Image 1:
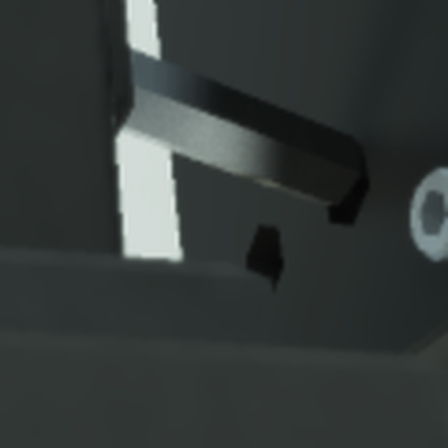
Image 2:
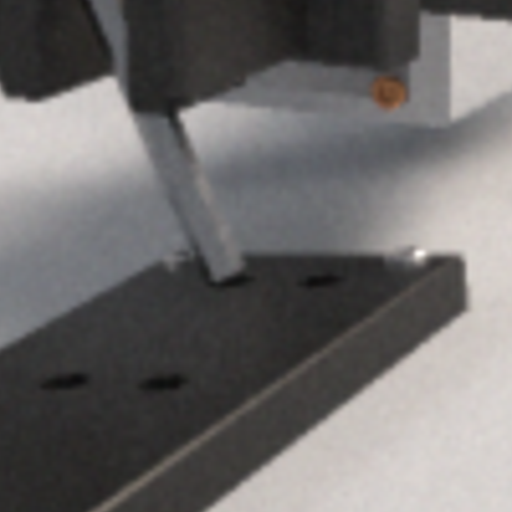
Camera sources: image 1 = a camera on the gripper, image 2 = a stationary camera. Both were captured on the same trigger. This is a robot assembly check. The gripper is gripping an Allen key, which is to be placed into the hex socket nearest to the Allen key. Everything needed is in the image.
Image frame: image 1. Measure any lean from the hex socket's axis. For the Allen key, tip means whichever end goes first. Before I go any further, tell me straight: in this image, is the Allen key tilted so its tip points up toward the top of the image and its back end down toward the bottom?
No

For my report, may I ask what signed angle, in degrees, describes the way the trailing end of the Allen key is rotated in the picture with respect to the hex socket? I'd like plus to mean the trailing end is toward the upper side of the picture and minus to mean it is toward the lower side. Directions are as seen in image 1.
+9.6°

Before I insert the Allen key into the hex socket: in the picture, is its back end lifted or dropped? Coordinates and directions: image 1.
Lifted

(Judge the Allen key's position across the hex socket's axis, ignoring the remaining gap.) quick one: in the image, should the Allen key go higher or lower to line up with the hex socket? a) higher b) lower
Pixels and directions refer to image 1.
b

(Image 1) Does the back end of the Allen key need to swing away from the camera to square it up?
Yes

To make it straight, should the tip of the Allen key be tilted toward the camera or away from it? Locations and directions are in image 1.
The tip should be tilted 14.9° toward the camera.

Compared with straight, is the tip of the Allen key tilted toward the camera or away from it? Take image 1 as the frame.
The tip is tilted 14.9° away from the camera.
